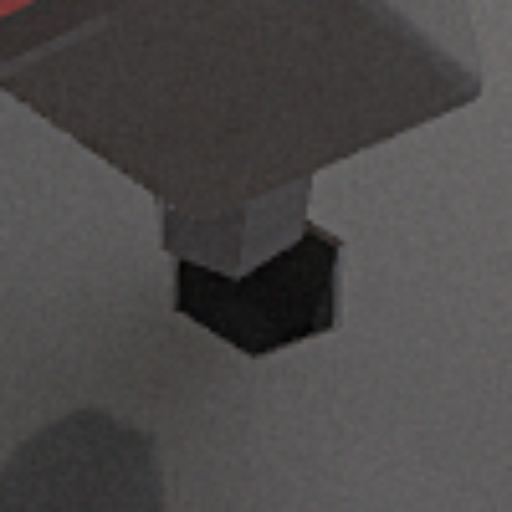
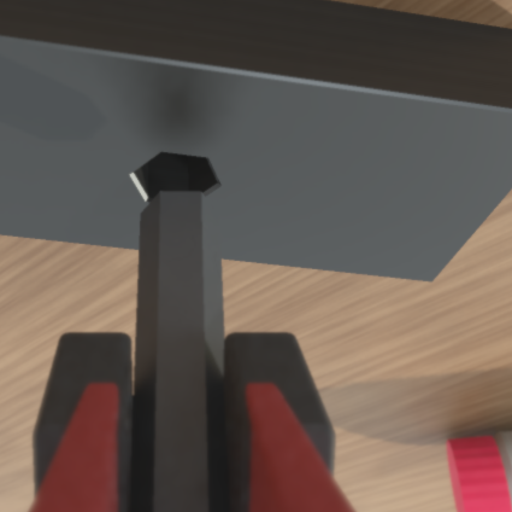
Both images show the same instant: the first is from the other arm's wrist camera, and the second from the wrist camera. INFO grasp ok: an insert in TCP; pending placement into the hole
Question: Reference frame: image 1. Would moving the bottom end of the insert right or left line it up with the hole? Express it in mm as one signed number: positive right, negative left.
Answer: 3.1
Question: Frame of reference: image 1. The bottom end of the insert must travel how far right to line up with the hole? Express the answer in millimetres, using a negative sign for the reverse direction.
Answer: 3.1
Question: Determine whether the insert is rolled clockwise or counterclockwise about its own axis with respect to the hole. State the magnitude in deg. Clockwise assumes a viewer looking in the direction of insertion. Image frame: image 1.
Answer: counterclockwise, 10.7°
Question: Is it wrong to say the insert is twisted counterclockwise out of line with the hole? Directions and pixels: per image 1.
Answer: No
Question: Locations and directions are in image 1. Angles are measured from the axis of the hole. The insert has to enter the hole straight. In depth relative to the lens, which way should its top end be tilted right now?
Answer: Away from the lens
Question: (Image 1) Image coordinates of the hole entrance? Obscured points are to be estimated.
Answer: [257, 275]
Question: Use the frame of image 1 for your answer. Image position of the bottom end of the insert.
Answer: [226, 212]
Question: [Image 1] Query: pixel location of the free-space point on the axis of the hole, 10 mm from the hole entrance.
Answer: [278, 199]
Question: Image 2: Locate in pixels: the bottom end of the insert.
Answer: [180, 211]
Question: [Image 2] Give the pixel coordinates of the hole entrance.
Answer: [175, 180]
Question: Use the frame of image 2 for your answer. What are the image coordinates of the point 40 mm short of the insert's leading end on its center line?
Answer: [179, 503]
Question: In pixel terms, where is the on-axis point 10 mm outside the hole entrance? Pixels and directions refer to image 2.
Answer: [176, 237]
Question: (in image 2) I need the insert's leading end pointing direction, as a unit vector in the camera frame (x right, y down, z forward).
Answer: [0.02, -0.75, 0.67]
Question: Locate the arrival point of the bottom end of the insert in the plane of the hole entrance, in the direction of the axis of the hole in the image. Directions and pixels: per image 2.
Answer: [179, 166]
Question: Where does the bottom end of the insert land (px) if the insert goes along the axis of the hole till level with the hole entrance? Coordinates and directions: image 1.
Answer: [211, 272]
